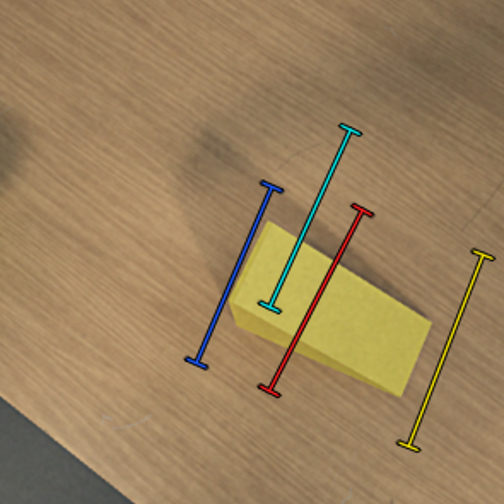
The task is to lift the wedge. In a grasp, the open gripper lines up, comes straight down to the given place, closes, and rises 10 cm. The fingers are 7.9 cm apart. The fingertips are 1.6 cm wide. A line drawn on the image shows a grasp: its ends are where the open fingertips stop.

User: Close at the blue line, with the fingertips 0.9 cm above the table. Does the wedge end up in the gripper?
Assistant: No.
